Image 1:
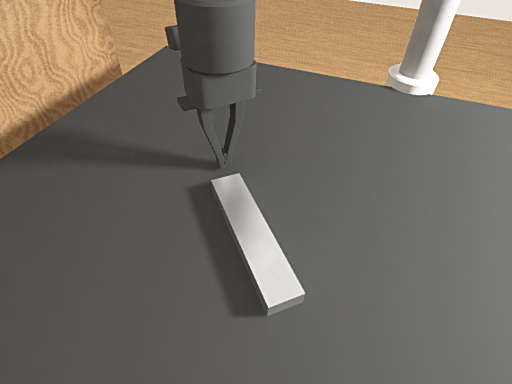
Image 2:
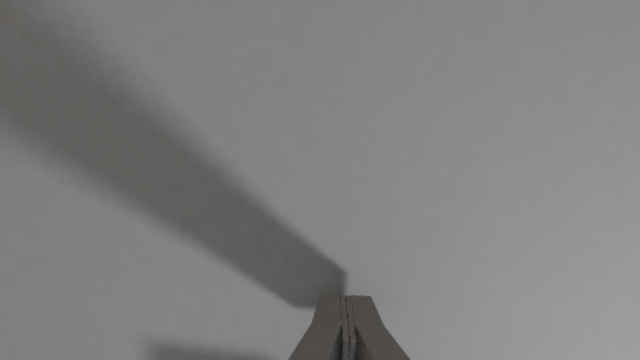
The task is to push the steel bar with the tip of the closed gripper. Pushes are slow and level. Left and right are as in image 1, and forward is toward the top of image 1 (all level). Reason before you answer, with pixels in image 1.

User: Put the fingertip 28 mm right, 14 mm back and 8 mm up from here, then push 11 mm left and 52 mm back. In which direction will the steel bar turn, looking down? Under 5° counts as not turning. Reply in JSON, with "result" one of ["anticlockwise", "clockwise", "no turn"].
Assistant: Center of mass: (251, 233)
Path: (245, 167) to (234, 196)
Looking along the push, its line passes 30 mm right of the center of mass.
Pushing on the right turns it counterclockwise.
Answer: {"result": "anticlockwise"}
